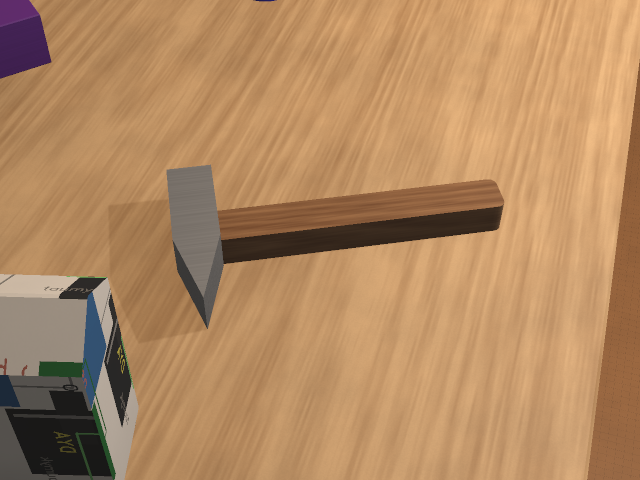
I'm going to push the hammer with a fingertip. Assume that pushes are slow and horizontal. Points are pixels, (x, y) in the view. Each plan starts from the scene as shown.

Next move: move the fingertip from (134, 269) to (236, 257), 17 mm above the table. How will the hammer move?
It slides, and turns counterclockwise by about 35° (seen from above).

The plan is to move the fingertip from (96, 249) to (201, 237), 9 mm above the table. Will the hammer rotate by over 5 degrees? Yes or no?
No
